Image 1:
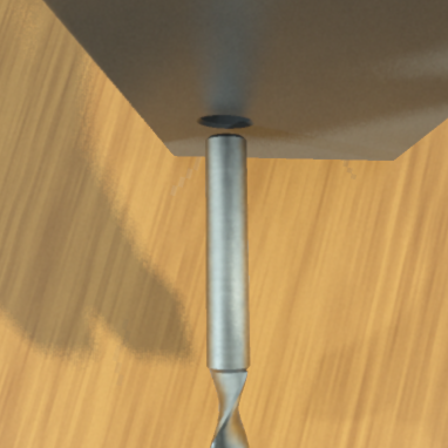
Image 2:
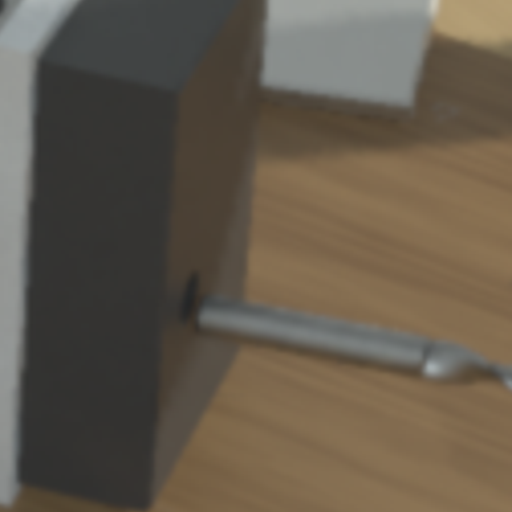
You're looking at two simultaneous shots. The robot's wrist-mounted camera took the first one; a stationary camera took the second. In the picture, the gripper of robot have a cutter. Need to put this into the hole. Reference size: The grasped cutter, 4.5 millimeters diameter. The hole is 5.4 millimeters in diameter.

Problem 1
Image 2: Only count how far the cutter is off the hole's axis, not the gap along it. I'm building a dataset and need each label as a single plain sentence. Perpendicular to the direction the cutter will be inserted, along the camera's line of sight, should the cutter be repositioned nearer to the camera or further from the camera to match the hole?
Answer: It should be repositioned nearer to the camera.
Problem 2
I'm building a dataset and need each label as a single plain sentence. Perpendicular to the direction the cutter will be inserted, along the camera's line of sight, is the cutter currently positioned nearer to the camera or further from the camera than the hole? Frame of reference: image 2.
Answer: It is positioned further from the camera.
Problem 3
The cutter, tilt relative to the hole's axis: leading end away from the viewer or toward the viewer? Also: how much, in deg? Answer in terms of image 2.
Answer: 1.9° toward
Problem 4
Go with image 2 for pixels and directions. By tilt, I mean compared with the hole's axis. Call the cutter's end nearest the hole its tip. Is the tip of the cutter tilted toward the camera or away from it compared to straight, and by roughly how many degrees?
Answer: Toward the camera, 1.9°
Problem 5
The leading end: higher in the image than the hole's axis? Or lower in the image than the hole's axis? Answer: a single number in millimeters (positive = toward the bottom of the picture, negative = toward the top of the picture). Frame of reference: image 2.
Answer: 1.3
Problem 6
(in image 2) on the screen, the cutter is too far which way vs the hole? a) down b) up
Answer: a
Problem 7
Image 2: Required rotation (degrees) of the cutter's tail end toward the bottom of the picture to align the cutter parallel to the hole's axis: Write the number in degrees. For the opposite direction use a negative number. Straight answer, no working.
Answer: 1.7
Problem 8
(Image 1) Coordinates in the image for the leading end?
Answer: (225, 137)
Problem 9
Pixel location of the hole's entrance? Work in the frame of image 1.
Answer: (225, 122)
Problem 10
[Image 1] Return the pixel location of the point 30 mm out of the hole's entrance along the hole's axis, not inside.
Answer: (215, 418)
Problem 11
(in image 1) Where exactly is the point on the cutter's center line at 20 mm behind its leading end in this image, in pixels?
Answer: (227, 326)
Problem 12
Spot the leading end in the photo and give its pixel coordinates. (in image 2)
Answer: (200, 313)
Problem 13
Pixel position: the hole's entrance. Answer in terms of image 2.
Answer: (189, 298)
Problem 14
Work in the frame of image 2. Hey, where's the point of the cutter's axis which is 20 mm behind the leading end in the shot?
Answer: (388, 351)
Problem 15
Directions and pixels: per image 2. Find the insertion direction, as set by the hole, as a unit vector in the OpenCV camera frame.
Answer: [-0.97, -0.22, 0.08]
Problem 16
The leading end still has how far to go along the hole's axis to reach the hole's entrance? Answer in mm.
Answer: 1.3 mm
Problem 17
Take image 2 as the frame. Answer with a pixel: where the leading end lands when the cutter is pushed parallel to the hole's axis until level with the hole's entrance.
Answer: (188, 310)
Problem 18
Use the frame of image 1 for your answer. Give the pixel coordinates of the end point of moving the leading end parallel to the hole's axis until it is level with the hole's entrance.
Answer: (226, 125)
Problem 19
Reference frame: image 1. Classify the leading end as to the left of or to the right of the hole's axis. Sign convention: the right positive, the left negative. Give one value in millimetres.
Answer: 0.1
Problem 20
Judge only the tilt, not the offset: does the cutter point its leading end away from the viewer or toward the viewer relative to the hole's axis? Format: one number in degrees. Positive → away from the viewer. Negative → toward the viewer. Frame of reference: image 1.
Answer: 0.4
